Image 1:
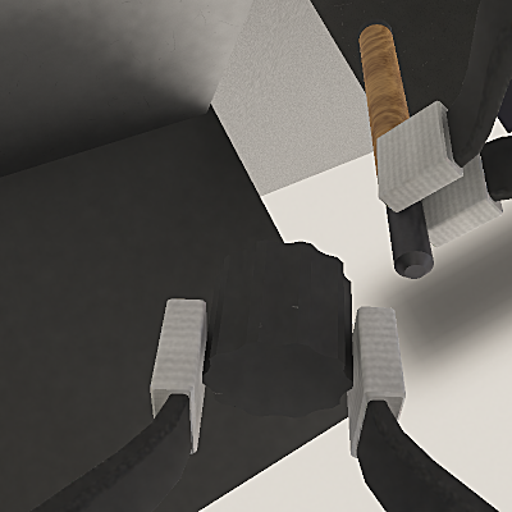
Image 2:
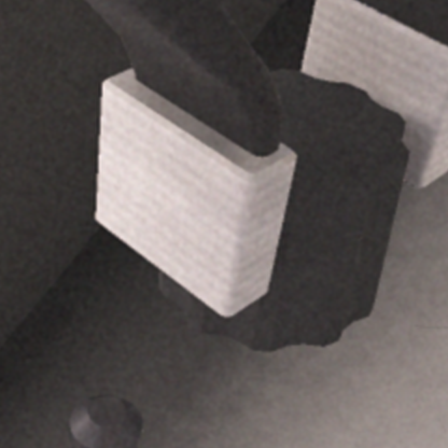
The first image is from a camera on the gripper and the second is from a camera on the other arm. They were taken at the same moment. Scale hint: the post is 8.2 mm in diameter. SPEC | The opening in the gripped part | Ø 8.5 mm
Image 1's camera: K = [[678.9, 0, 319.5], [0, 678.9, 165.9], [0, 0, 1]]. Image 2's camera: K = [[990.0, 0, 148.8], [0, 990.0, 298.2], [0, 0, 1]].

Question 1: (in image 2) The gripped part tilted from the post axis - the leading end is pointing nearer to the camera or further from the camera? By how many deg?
nearer, 4°

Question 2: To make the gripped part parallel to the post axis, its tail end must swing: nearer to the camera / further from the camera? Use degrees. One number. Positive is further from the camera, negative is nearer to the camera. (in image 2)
-4
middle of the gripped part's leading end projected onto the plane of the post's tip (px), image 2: (261, 300)
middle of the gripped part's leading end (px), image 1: (283, 282)
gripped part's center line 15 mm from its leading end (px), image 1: (279, 350)

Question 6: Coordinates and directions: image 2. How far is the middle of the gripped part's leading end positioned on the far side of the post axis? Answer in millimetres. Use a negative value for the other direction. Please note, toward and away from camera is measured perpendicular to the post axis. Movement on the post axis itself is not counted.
21.3

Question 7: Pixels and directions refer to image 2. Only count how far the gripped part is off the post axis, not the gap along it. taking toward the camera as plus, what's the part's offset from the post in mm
-21.3 mm

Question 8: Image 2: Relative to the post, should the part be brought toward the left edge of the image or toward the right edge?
It should be brought toward the left edge.

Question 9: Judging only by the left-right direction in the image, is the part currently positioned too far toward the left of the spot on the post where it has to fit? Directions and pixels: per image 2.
No
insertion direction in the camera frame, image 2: [-0.07, 0.72, 0.69]
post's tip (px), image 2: (107, 411)
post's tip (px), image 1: (415, 271)
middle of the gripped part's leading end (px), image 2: (266, 278)
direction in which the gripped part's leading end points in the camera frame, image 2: [-0.04, 0.77, 0.64]
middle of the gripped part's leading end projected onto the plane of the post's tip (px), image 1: (284, 268)
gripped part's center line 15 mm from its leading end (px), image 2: (280, 175)
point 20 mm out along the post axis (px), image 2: (115, 280)
